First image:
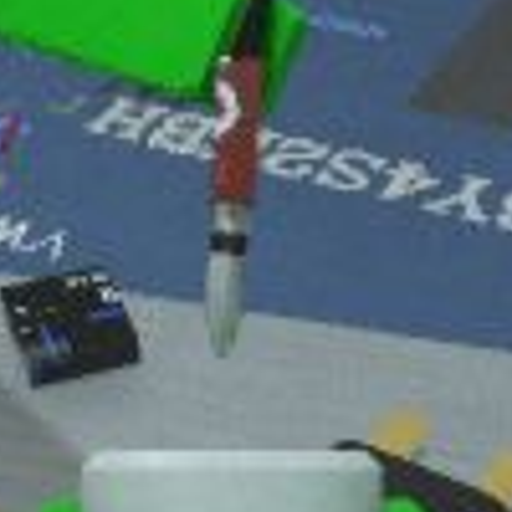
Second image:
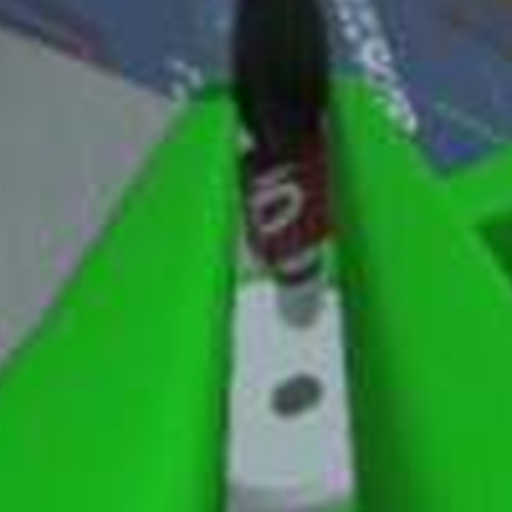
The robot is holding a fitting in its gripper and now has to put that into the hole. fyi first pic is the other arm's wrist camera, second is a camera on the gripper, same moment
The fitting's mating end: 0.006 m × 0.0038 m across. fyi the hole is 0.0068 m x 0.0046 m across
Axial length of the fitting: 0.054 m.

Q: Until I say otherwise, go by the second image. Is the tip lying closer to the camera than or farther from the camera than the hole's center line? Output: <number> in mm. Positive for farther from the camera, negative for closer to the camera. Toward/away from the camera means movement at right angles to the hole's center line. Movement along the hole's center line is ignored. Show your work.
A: The second image: tip at (303, 324), hole at (296, 395)
The first image: tip at (221, 354), hole at (201, 452)
Let g be the gap along the axis, d the offset away from the second image's camera, and s the offset to the right in the second image
s ≈ 1.4 mm
In the second image it looks 7.8 mm out along the axis: 0.53 g + 0.85 d - 0.01 s = 7.8
In the first image it looks 9.9 mm out along the axis: 1.0 g + 0.01 d + 0.01 s = 9.9
Solving: g = 9.9 mm, d = 3.0 mm
So: 3.0
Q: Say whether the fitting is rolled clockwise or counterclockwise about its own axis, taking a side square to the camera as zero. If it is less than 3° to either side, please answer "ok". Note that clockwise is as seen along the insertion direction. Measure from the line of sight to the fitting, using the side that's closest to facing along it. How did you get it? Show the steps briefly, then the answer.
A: Across its tip, its midline runs from (294, 329) to (312, 319)
Square to the camera, that would run from (293, 325) to (314, 323)
So it's rolled about 29° counterclockwise
So: Counterclockwise
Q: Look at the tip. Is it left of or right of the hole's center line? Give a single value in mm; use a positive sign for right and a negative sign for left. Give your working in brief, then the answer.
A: Tip at (303, 324), hole at (296, 395)
Gap along the axis ≈ 9.9 mm
Pushed straight in, it lands at (306, 372)
Its miss has a component of 11.3 px right
Scale that way ≈ 8.3 px/mm
Offset = 11.3 / 8.3 = 1.4 mm
So: 1.4
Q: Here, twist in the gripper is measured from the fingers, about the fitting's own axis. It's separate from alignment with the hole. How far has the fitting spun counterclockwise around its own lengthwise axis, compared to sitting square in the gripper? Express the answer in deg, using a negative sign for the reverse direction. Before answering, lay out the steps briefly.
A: Across its tip, its midline runs from (294, 329) to (312, 319)
Square in the fingers, that would run from (293, 324) to (314, 323)
So it's rolled about 31° counterclockwise
So: 31
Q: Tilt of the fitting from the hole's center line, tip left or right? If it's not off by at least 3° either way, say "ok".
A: ok
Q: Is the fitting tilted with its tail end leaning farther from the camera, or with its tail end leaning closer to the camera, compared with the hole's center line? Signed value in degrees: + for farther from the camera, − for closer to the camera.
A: 4
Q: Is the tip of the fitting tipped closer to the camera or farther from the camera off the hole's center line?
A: Closer
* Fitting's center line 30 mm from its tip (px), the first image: (240, 65)
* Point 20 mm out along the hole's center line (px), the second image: (290, 295)
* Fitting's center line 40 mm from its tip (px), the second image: (281, 74)
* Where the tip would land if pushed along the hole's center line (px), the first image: (220, 451)
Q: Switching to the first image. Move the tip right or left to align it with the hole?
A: Left
